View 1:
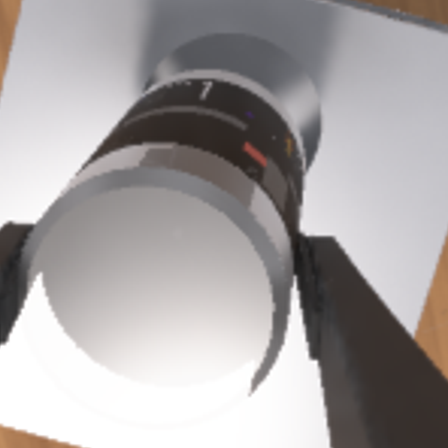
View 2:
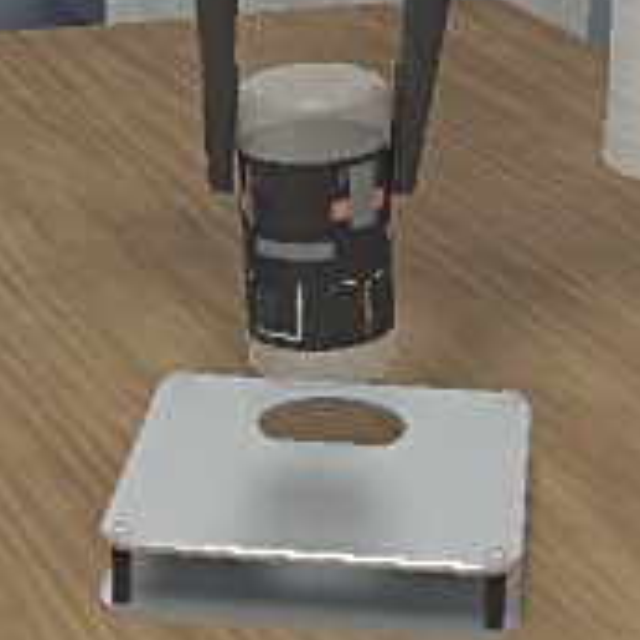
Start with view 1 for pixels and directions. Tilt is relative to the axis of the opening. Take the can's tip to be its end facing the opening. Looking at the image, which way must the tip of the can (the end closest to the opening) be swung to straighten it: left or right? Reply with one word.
left
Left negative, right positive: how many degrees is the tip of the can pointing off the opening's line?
4°
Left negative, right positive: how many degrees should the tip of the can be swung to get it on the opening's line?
-4°
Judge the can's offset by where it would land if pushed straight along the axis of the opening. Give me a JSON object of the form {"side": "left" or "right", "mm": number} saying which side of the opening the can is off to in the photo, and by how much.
{"side": "left", "mm": 3.4}
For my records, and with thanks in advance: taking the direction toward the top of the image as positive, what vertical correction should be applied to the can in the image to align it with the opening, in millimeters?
+3.3 mm
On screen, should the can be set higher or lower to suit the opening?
higher
